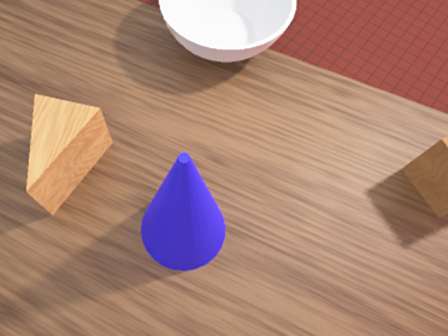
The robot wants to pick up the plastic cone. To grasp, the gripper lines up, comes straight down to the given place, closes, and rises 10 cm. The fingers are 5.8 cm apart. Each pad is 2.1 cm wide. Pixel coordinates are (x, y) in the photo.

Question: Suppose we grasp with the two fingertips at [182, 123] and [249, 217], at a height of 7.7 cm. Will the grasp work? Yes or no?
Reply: No
